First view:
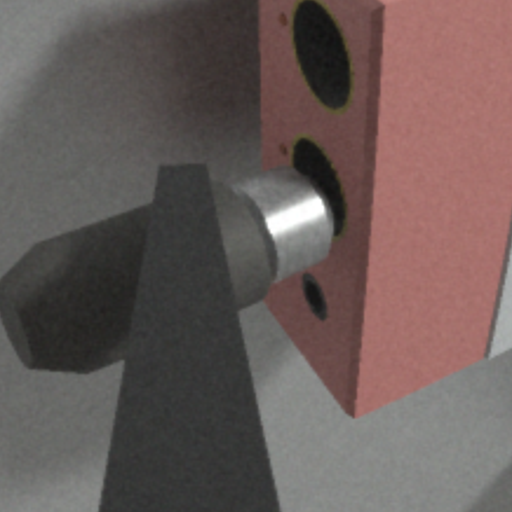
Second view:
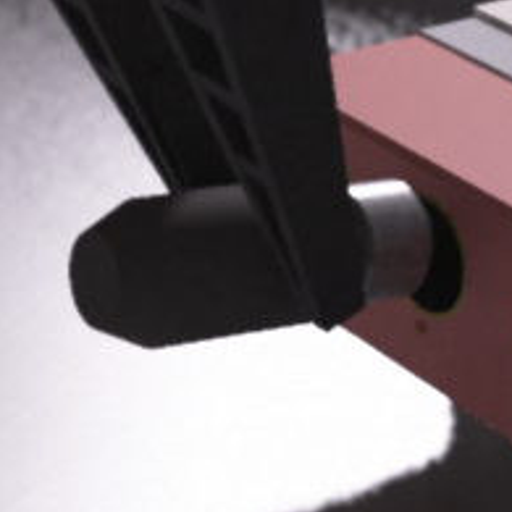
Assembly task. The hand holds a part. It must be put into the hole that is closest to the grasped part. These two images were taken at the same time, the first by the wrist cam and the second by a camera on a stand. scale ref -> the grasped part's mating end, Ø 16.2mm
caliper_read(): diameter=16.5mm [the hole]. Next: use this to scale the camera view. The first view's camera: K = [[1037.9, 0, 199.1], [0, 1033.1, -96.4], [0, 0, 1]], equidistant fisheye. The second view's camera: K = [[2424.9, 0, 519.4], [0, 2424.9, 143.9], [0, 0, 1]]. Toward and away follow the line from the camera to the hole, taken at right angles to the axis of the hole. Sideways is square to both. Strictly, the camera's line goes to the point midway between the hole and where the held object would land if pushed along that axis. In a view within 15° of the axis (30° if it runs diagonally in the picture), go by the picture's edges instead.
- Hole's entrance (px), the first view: (318, 187)
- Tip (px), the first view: (311, 209)
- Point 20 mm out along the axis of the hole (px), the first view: (201, 228)
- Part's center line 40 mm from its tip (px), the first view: (71, 305)
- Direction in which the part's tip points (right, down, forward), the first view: [0.86, -0.21, 0.47]
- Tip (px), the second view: (408, 236)
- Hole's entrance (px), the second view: (426, 256)
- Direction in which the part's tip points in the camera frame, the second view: [0.77, -0.09, 0.63]
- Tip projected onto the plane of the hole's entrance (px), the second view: (427, 230)
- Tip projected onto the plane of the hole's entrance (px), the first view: (330, 201)
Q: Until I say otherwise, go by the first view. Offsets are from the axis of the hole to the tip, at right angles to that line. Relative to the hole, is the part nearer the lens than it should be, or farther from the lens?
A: Nearer
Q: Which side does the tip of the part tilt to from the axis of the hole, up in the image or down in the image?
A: Up
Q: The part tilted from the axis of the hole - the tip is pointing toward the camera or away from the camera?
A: Away
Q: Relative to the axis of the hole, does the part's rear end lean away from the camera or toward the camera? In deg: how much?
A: Toward, 6°
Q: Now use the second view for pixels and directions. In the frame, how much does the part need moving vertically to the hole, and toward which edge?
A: 3.3 mm, toward the bottom edge
